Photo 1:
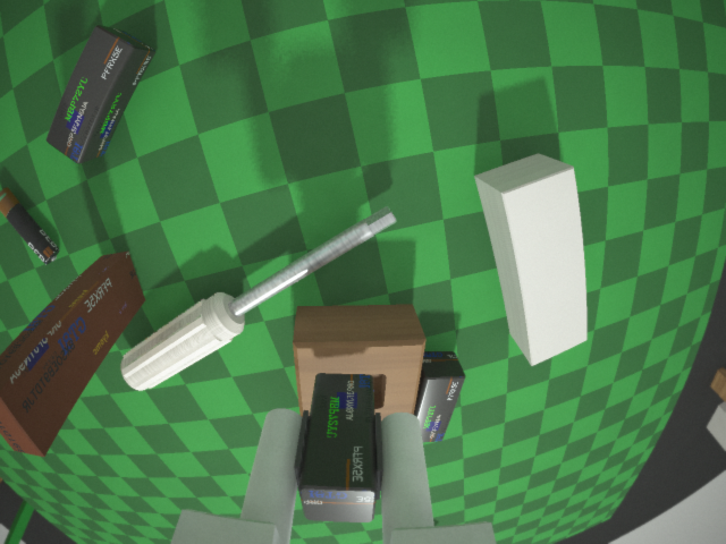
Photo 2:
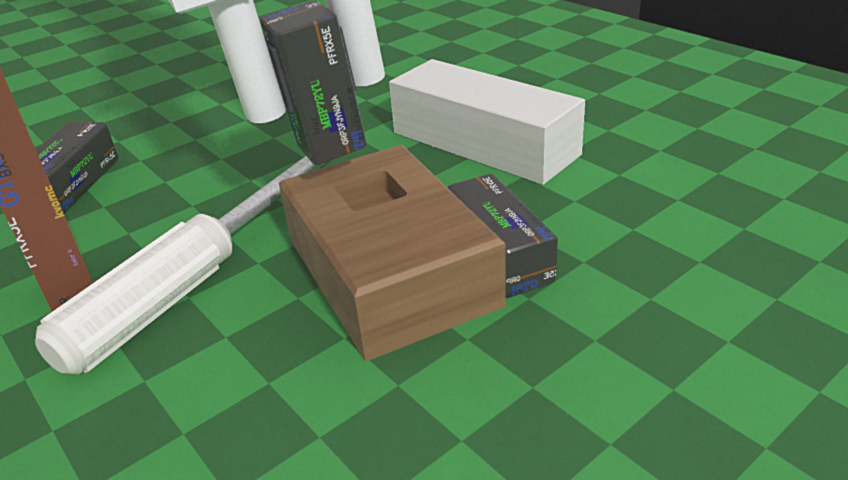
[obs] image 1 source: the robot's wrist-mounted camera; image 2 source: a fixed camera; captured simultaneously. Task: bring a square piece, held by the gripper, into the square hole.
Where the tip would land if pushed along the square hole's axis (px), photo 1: [343, 368]
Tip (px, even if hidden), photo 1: [344, 393]

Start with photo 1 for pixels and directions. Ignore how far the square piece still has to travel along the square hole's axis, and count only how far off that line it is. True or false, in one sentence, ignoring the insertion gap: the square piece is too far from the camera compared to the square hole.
False, it is not too far from the camera.

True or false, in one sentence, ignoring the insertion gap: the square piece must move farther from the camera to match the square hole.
True, it must move farther from the camera.

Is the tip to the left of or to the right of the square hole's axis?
Left

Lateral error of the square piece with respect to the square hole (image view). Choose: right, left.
Left

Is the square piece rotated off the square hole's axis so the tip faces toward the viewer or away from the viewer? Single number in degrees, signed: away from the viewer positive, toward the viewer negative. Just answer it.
1
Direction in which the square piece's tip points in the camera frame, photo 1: [0.00, -0.43, 0.90]

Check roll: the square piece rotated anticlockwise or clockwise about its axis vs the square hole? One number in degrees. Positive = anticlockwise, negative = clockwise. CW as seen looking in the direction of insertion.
0

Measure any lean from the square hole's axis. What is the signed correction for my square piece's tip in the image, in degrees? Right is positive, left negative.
-5°
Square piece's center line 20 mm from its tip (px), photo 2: [318, 95]
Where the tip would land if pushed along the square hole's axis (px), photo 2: [337, 179]
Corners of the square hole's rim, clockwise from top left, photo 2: [332, 185], [385, 169], [409, 194], [354, 212]
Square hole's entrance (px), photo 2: [370, 190]
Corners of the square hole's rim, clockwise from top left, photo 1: [335, 375], [386, 373], [383, 408], [335, 410]
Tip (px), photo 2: [331, 145]
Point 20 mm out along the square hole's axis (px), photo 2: [363, 140]
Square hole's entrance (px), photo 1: [360, 393]
